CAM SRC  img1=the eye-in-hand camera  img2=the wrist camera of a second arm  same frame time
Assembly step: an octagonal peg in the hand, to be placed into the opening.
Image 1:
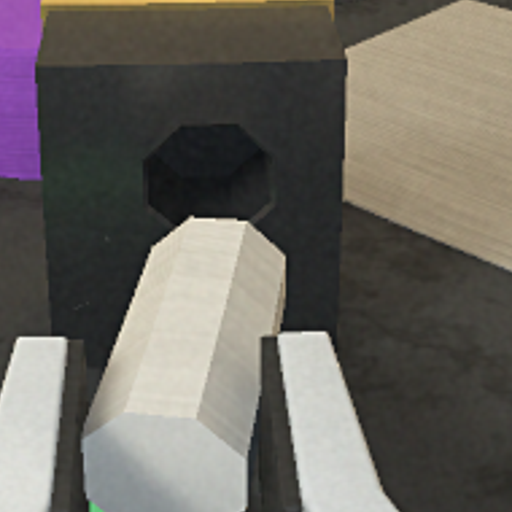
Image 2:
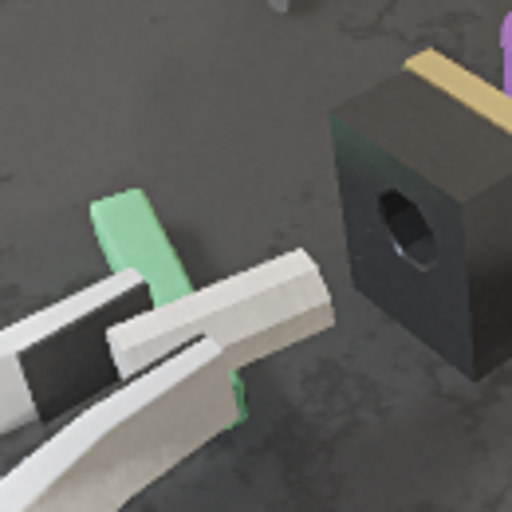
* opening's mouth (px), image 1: (209, 183)
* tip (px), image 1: (218, 275)
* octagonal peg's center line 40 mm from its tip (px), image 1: (166, 462)
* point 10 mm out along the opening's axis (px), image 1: (212, 215)
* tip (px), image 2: (313, 288)
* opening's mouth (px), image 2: (407, 229)
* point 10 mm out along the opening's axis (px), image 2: (372, 251)
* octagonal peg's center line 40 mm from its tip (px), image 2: (137, 364)
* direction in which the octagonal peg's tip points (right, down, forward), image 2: [0.82, -0.35, 0.45]
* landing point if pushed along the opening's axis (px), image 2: (407, 230)
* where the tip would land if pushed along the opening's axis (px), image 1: (211, 184)
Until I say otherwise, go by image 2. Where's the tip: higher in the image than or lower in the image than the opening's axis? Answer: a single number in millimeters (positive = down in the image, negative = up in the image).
+0.2
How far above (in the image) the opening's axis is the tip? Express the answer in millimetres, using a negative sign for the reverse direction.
-0.2
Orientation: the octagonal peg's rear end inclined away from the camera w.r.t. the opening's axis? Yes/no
yes
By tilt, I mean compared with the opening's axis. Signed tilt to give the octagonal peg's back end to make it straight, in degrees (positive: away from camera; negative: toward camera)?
-7°
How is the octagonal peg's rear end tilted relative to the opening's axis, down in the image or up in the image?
up
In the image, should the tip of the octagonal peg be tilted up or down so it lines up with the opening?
up
